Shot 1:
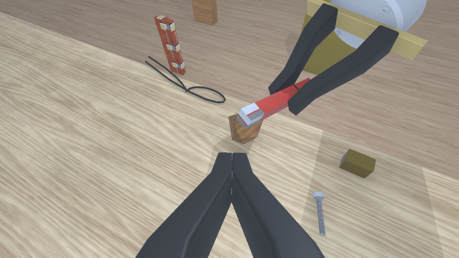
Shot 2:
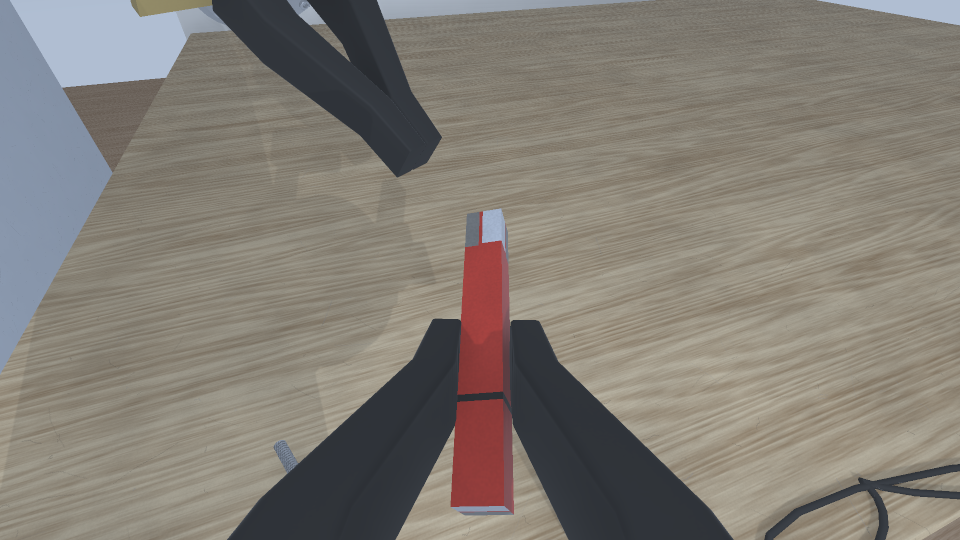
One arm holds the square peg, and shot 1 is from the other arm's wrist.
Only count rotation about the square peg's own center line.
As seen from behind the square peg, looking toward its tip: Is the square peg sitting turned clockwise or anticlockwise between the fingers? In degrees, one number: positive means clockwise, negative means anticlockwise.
-13.4

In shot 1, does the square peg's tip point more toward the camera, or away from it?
Toward
